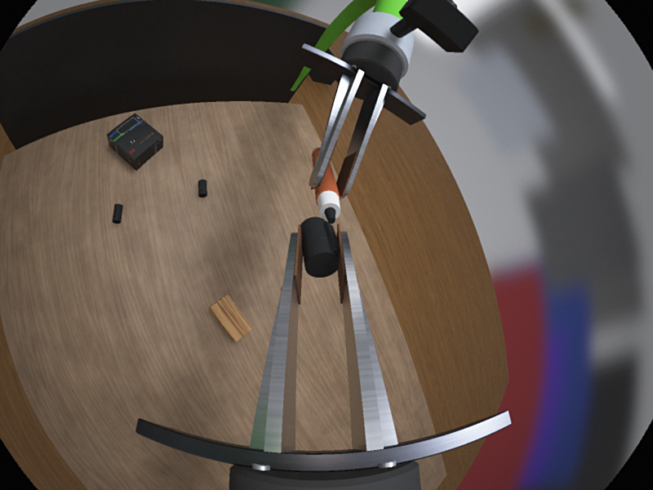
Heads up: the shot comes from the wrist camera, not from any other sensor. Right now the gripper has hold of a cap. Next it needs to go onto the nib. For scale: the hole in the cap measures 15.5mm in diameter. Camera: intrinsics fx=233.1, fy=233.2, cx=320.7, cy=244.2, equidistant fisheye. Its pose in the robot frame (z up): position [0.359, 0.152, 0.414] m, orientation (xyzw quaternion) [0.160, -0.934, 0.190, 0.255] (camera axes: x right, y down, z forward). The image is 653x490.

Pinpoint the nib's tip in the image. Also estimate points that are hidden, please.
(331, 220)

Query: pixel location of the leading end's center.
(313, 229)

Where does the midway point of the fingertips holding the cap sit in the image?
(319, 239)

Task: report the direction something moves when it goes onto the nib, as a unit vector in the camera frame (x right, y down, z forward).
[-0.06, -0.66, 0.75]

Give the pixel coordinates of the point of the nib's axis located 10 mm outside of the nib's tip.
(333, 231)

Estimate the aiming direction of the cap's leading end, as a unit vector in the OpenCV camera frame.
[-0.17, -0.64, 0.75]

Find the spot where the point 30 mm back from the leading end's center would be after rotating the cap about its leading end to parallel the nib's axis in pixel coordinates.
(316, 266)

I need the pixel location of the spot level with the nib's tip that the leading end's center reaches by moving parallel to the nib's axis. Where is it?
(313, 226)

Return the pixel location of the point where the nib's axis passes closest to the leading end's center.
(332, 223)

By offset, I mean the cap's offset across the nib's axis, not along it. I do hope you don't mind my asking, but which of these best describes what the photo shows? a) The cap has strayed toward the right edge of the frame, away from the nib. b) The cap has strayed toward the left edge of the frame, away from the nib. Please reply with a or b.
b

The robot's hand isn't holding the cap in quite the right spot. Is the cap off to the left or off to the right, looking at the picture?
It's off to the left.

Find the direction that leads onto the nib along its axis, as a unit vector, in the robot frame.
[0.00, -0.89, -0.45]

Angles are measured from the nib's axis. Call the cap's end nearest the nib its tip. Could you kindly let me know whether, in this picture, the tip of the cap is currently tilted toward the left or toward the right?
The tip is tilted toward the left.

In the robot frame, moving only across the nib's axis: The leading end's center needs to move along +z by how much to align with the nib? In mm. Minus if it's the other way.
8.0

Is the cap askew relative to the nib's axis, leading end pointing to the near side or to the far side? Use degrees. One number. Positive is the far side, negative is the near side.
0

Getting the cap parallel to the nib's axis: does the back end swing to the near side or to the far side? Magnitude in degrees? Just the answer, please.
0 degrees

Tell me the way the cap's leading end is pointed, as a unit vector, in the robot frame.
[0.08, -0.86, -0.51]

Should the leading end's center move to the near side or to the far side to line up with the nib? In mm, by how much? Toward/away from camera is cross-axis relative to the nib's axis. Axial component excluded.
Near side, 2.5 mm
